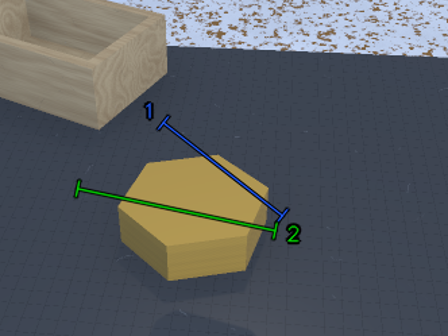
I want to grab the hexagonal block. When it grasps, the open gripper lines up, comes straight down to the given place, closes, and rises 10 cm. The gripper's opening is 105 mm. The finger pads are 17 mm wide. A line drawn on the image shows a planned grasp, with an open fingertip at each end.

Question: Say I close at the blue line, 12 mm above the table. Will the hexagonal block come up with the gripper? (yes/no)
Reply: no
